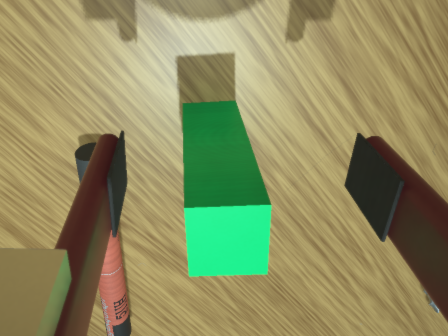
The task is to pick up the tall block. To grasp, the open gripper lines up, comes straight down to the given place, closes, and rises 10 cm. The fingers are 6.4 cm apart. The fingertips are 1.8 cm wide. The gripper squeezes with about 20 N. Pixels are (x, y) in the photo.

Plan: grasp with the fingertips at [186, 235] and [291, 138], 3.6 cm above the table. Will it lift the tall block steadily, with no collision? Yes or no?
No
